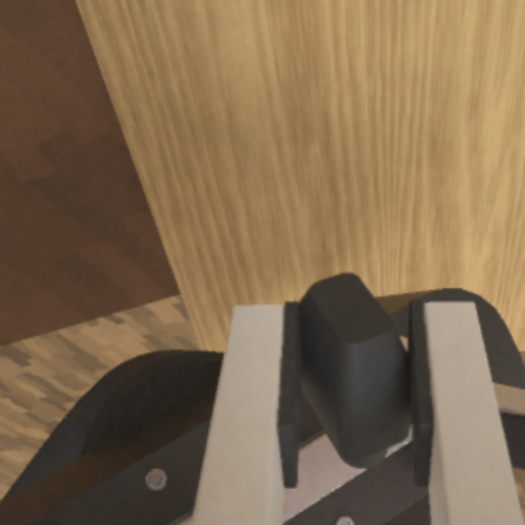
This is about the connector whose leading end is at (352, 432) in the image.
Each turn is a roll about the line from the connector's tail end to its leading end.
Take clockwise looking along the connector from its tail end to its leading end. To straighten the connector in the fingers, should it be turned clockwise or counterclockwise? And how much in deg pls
26.2° clockwise
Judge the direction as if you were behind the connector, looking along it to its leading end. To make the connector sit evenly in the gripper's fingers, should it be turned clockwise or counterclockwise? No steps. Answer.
Clockwise
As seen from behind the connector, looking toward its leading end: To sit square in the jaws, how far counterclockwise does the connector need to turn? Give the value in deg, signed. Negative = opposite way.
-26.2
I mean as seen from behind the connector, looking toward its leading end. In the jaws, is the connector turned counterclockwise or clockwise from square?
Counterclockwise
